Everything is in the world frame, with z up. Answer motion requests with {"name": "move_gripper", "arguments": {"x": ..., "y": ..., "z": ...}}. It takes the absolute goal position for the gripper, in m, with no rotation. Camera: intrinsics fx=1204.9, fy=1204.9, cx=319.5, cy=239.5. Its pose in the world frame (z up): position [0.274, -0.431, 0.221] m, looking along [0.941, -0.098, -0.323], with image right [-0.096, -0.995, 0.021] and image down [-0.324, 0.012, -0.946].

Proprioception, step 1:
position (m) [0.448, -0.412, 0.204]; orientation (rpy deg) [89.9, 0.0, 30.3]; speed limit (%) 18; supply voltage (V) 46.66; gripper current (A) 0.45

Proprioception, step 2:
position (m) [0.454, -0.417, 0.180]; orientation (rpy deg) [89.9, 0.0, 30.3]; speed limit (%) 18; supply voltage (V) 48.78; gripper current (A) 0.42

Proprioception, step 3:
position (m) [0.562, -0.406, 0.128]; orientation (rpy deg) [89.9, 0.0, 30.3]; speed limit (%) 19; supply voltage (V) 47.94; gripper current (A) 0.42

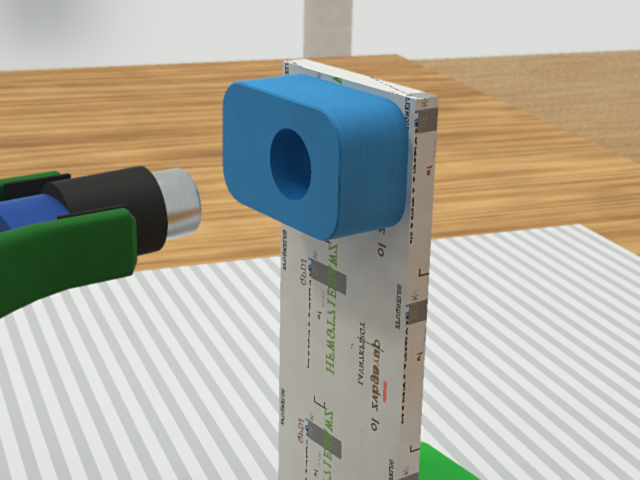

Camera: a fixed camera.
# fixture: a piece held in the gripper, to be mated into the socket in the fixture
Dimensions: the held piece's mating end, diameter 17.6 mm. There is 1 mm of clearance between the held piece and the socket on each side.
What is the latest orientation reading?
[89.9, 0.0, 30.3]
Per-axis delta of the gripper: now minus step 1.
[0.114, 0.006, -0.076]
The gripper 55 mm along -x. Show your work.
Now at [0.562, -0.406, 0.128]
Move by [-0.055, 0.000, 0.000]
x: 0.562 - 0.055 = 0.507
y: -0.406 + 0.000 = -0.406
z: 0.128 + 0.000 = 0.128
Final answer: {"name": "move_gripper", "arguments": {"x": 0.507, "y": -0.406, "z": 0.128}}
